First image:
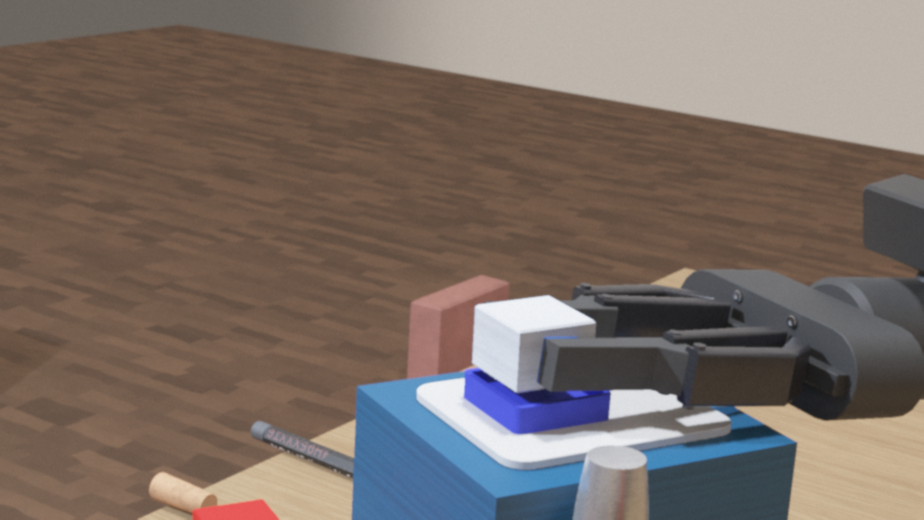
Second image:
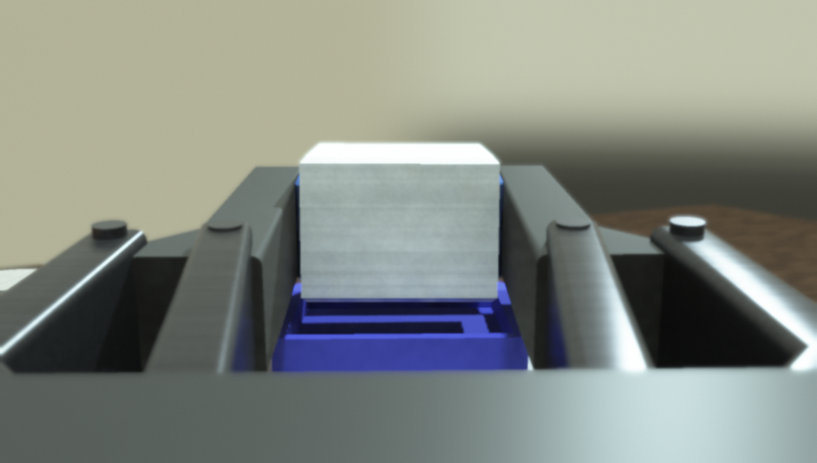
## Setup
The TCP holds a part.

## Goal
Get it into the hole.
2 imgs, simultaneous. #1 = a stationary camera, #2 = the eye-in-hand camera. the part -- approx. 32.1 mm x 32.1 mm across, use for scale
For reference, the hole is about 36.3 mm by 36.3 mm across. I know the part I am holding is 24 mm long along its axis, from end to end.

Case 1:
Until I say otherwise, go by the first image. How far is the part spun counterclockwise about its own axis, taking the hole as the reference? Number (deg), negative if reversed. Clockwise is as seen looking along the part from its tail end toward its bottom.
0.0
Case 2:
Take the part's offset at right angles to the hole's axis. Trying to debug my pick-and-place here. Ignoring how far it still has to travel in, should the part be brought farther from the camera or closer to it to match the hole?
Farther
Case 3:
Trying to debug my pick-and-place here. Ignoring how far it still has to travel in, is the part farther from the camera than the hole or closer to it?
Closer
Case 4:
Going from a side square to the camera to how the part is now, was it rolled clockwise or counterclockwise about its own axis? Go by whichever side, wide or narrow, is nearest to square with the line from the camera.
counterclockwise
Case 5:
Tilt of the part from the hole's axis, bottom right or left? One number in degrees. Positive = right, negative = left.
+0.7
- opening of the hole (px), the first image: x=537, y=381
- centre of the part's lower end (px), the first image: x=531, y=373
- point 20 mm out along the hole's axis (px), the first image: x=541, y=330
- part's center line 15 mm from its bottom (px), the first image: x=533, y=335
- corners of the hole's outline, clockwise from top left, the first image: x=470, y=371, x=552, y=360, x=605, y=392, x=520, y=405
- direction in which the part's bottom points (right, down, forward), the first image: [-0.05, 0.96, 0.28]
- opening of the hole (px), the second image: x=399, y=306
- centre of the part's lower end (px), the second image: x=399, y=282
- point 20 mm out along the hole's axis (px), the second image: x=399, y=194
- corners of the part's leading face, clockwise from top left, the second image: x=321, y=266, x=477, y=266, x=492, y=301, x=306, y=301
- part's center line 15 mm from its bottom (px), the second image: x=399, y=199
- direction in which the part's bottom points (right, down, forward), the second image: [0.00, 0.99, 0.16]
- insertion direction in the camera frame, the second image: [0.00, 0.99, 0.17]
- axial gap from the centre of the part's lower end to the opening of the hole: 0.0038 m
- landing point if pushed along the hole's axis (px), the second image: x=399, y=303
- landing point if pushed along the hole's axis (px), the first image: x=530, y=382
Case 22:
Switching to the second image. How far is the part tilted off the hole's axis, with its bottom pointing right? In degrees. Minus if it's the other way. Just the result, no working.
-0.4
